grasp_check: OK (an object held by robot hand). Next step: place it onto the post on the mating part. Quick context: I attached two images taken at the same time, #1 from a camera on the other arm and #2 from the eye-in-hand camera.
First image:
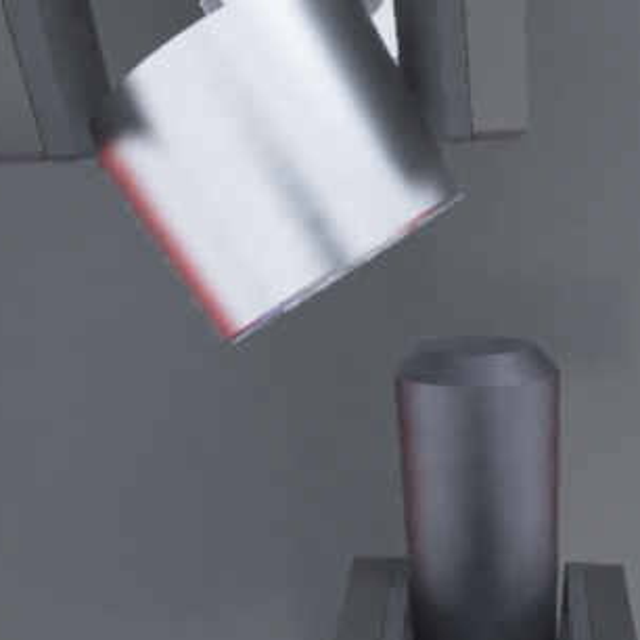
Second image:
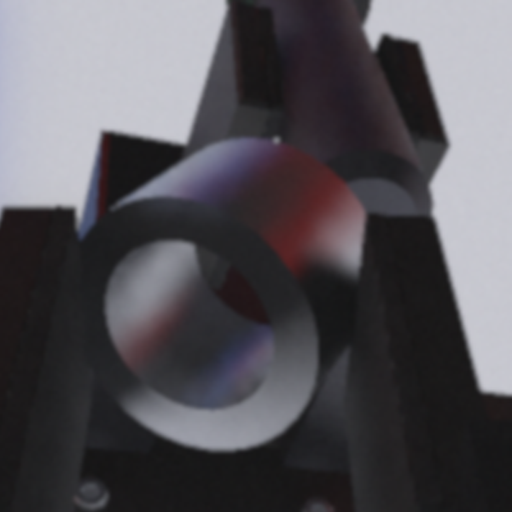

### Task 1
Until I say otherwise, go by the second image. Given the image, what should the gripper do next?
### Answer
Tilt the object's tail end 26 degrees to the right and 15 degrees further from the camera, pivoting on its leading end. Move the object 10 mm to the right and 3 mm further from the camera. Then push it straight on.
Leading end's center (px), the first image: (344, 271)
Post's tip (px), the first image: (476, 345)
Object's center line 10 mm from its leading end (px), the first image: (264, 141)
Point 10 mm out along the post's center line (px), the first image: (472, 209)
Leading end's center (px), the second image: (266, 254)
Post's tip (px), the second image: (366, 223)
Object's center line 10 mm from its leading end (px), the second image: (216, 301)
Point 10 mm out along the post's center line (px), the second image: (384, 282)
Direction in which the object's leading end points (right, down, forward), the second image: [0.37, -0.38, 0.85]
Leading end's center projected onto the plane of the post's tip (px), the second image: (261, 221)
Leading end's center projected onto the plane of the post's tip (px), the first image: (352, 349)
